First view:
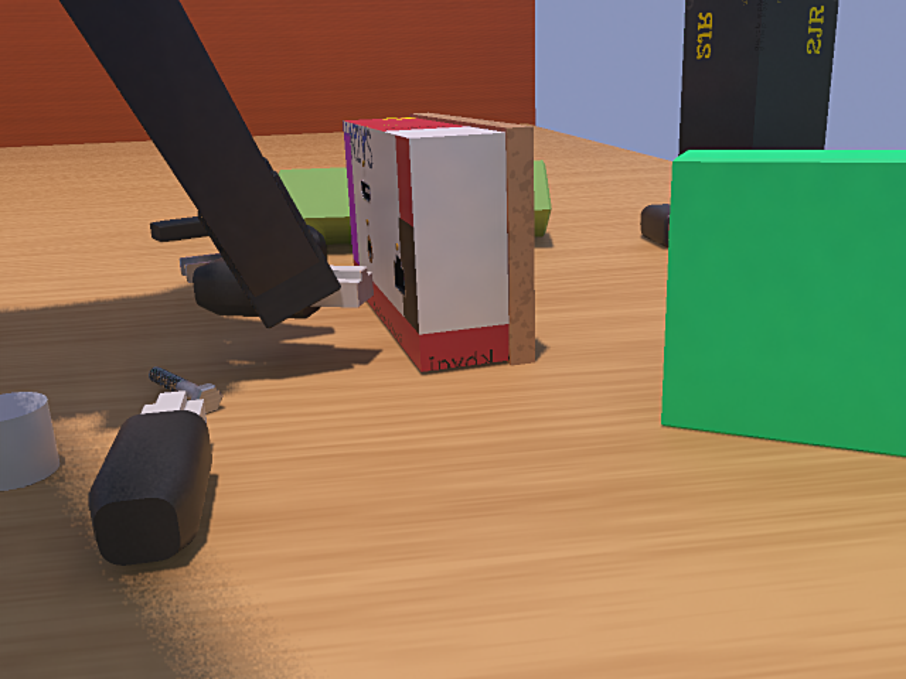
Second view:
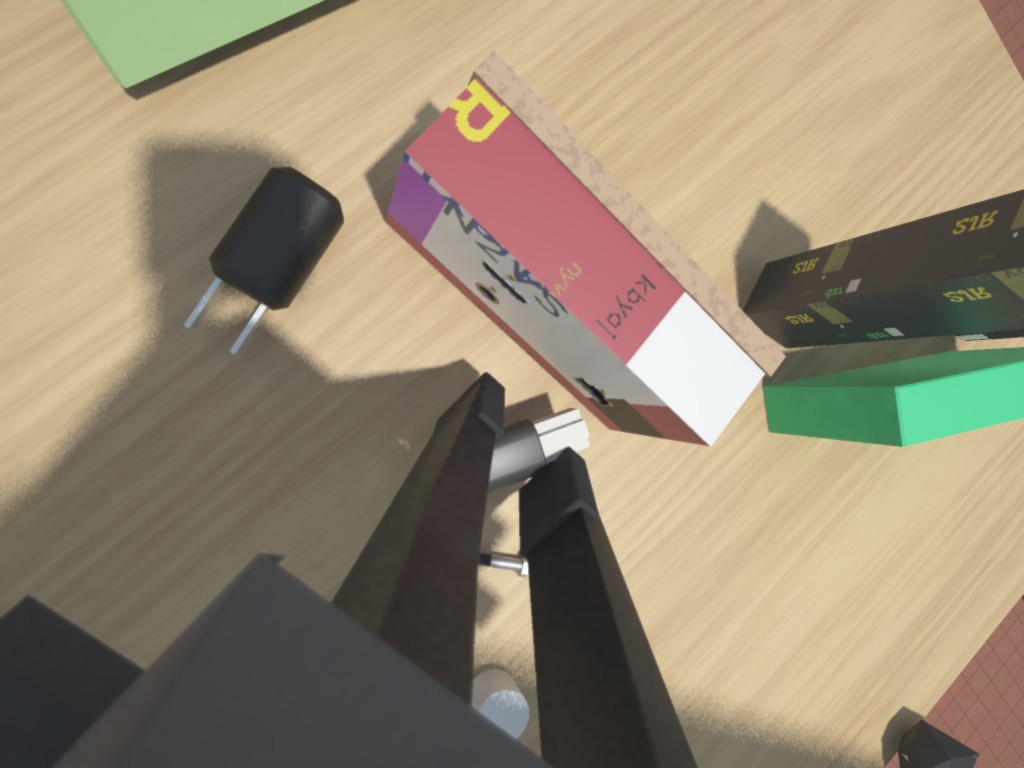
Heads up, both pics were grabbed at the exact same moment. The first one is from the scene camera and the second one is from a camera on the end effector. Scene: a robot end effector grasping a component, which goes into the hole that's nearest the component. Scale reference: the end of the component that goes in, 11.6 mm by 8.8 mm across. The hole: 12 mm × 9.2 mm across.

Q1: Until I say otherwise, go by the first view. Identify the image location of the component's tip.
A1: (365, 289)
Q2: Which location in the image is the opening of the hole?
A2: (399, 278)
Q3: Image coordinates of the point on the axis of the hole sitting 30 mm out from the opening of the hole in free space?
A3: (285, 289)
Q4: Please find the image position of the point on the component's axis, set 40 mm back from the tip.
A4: (226, 285)
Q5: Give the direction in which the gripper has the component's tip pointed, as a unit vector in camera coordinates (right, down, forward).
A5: [0.97, 0.04, -0.25]
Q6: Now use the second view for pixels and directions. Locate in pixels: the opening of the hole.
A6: (592, 391)
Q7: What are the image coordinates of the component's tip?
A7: (580, 426)
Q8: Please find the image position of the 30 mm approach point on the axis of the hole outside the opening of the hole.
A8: (528, 471)
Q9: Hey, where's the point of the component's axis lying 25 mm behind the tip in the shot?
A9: (502, 455)
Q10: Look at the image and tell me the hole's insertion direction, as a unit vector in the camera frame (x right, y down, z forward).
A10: [0.63, -0.75, 0.18]
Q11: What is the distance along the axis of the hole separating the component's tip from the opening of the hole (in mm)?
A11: 10 mm
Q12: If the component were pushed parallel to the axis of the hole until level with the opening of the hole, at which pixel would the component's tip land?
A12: (600, 400)
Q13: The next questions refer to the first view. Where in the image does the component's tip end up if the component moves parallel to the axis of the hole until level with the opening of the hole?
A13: (403, 285)
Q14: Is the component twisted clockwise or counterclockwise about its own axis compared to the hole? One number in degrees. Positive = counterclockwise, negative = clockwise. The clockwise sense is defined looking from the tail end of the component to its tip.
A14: -1
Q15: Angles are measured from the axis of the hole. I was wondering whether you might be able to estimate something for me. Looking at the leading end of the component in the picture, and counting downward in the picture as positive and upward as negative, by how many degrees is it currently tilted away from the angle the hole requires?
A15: +7°
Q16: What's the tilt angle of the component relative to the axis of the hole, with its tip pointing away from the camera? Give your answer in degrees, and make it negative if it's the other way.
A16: -30
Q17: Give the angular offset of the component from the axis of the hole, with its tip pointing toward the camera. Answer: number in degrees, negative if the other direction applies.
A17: 30
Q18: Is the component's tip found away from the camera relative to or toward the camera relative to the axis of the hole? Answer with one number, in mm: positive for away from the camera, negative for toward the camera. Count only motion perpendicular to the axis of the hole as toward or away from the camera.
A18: -4
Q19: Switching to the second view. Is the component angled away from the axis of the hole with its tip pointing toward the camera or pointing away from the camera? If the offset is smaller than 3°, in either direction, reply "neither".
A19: away
